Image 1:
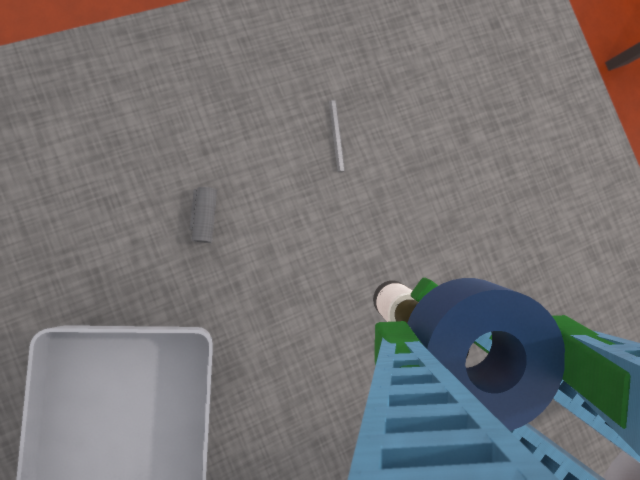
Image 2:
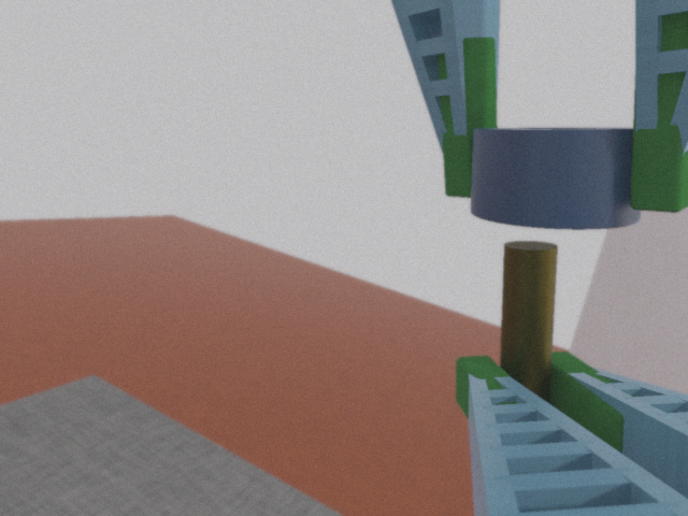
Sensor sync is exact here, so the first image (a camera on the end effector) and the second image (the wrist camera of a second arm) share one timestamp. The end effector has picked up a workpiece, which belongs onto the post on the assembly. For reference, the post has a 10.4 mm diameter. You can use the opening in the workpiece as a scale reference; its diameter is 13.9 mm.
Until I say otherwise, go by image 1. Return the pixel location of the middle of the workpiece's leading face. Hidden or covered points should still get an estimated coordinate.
[465, 340]
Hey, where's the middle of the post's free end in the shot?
[450, 349]
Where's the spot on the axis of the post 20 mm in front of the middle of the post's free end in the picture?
[479, 374]
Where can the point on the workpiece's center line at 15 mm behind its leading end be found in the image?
[492, 359]
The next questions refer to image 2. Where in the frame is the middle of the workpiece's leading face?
[550, 214]
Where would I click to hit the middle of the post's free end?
[530, 245]
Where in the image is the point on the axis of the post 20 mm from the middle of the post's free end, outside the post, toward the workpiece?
[534, 144]
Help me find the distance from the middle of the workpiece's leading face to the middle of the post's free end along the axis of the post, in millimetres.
6 mm
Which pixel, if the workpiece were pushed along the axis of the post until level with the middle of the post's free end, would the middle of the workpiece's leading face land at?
[549, 243]
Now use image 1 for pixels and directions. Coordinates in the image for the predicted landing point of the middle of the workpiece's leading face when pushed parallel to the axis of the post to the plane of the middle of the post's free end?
[457, 334]
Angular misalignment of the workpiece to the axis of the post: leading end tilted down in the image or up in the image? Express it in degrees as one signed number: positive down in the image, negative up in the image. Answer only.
-1
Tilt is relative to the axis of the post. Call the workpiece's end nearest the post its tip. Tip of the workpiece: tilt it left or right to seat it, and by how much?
Right by 2°
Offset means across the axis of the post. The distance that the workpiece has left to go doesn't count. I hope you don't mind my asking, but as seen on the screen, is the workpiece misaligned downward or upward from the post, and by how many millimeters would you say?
Upward, 4 mm
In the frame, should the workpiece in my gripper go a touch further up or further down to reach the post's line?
down
